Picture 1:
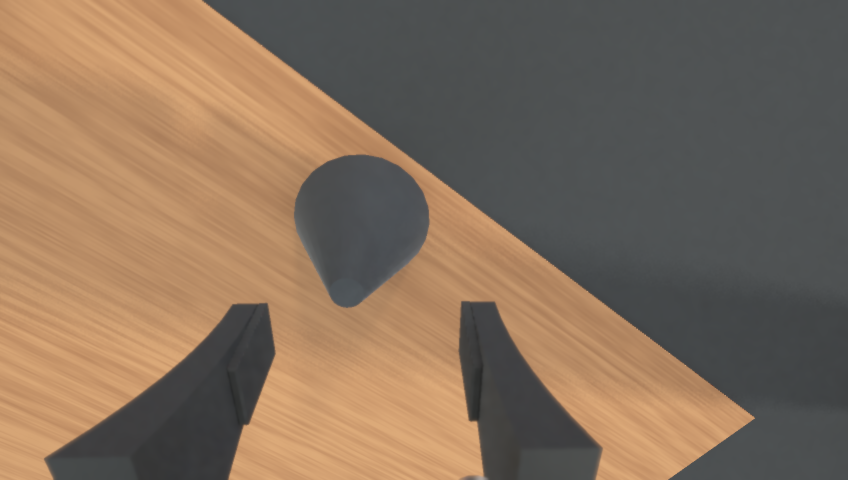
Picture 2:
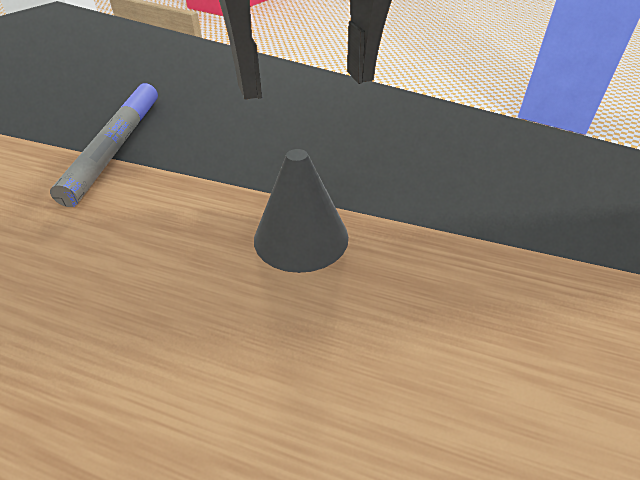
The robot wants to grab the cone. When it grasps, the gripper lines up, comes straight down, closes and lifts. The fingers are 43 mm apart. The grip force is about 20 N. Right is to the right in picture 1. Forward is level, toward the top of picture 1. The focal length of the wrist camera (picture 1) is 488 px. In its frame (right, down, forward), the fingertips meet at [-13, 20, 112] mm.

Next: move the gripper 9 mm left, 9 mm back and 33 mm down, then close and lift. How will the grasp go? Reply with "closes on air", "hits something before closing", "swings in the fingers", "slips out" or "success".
success

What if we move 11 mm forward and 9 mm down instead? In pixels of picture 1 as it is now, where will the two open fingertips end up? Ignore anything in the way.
[275, 265] and [457, 264]

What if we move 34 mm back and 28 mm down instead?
[309, 364] and [447, 363]

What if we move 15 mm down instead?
[287, 292] and [453, 290]

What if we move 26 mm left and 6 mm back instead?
[161, 349] and [347, 347]

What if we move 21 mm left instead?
[178, 329] and [367, 327]

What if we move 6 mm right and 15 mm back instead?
[305, 379] and [481, 377]

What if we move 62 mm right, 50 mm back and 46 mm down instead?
[496, 361] and [614, 360]
